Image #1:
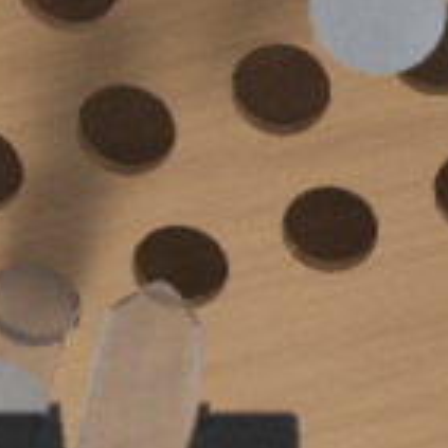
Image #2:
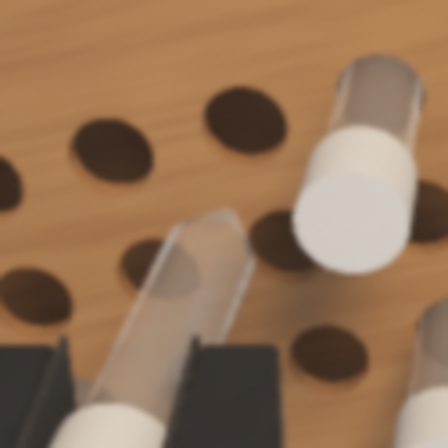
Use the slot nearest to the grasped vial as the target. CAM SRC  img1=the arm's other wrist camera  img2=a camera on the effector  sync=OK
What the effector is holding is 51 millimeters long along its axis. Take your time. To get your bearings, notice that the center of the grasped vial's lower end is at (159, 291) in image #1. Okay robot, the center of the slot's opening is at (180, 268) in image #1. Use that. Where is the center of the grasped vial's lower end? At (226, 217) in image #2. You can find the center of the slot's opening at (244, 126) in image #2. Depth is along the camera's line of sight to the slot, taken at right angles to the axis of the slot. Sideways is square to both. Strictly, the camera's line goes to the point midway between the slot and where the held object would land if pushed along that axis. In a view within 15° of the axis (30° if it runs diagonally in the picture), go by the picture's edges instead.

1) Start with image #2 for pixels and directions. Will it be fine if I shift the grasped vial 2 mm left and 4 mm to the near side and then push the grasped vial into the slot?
Not yet. Swing the grasped vial's rear end 2° right, pivoting on its tip. Then make that move, and push it straight in.
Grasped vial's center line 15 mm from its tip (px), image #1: (144, 376)
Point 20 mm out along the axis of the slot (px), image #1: (152, 374)
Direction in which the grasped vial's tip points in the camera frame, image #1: [-0.08, -0.45, 0.89]
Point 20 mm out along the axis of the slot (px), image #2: (211, 214)
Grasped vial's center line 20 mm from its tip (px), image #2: (180, 320)
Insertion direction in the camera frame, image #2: [0.04, -0.45, 0.89]
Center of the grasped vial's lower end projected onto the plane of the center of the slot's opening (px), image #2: (246, 162)
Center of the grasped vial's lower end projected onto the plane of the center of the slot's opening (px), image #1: (177, 228)
